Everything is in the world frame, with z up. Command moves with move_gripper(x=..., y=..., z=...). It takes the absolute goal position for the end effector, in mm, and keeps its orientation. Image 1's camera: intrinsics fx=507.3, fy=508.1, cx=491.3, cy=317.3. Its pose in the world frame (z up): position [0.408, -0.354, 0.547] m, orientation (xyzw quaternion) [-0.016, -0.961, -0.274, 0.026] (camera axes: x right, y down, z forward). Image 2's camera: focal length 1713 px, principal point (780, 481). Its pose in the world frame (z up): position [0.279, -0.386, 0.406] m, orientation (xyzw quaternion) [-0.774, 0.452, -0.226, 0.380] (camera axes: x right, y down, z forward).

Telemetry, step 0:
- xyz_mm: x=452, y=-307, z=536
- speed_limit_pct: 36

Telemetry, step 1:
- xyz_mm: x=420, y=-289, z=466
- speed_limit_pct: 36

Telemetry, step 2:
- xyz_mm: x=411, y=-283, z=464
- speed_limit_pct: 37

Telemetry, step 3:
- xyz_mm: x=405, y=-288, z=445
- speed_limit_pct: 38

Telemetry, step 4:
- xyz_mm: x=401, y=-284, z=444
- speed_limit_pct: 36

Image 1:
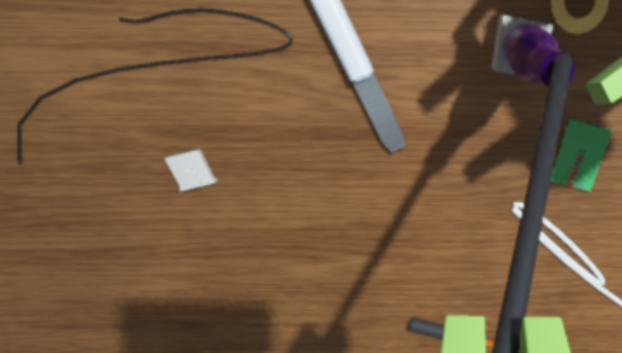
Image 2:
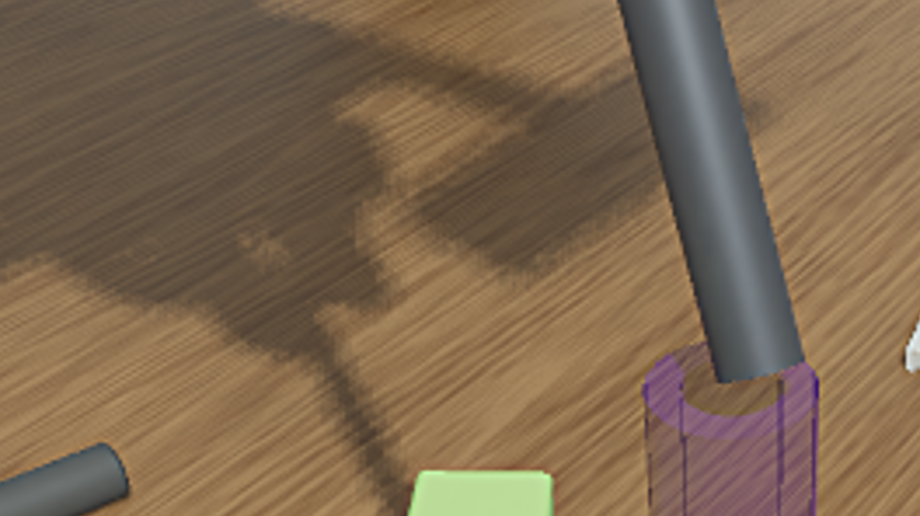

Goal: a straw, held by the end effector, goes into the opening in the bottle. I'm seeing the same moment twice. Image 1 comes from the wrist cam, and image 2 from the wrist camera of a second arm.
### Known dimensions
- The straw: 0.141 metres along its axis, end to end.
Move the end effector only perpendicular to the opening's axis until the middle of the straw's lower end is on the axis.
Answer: move_gripper(x=403, y=-281, z=444)
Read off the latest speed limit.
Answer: 36%
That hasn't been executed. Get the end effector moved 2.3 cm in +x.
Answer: move_gripper(x=424, y=-284, z=444)
